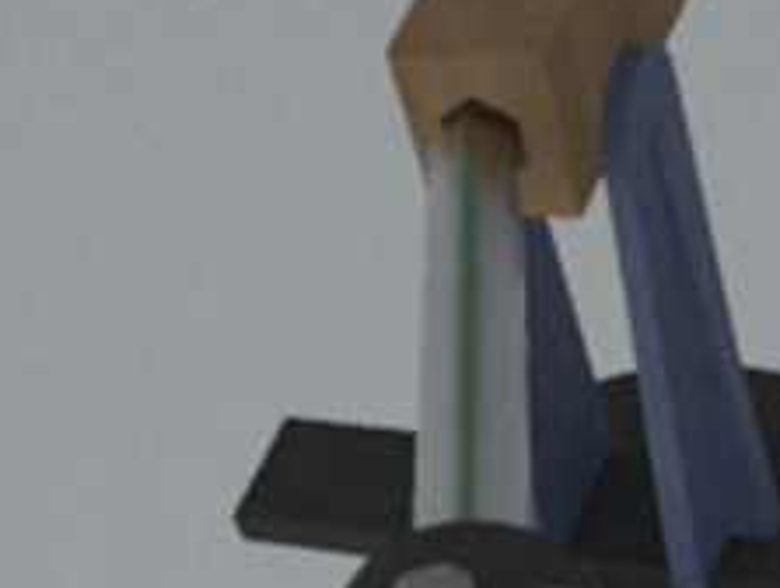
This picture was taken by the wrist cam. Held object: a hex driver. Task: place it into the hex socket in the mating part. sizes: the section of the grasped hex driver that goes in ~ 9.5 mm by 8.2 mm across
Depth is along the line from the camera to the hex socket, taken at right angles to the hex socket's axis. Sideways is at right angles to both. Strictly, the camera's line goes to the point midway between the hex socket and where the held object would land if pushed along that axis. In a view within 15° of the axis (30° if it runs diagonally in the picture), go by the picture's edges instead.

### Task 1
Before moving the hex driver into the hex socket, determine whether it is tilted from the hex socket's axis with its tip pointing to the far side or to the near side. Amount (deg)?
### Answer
26° to the far side

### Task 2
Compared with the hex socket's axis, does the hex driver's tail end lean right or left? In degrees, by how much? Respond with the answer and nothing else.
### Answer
12° right

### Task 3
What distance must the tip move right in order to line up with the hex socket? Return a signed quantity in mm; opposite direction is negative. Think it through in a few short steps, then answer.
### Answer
Tip at (472, 161), hex socket at (484, 140)
Gap along the axis ≈ 3.1 mm
Pushed straight in, it lands at (484, 140)
Its miss has a component of 0.4 px left
Scale that way ≈ 10.02 px/mm
Offset = 0.4 / 10.02 = 0.0 mm
Final answer: 0.0
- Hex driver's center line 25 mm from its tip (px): (473, 281)
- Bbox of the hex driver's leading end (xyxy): [436, 122, 509, 199]
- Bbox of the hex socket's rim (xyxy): [439, 98, 528, 181]
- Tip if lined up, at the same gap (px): (473, 162)
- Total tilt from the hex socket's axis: 28°
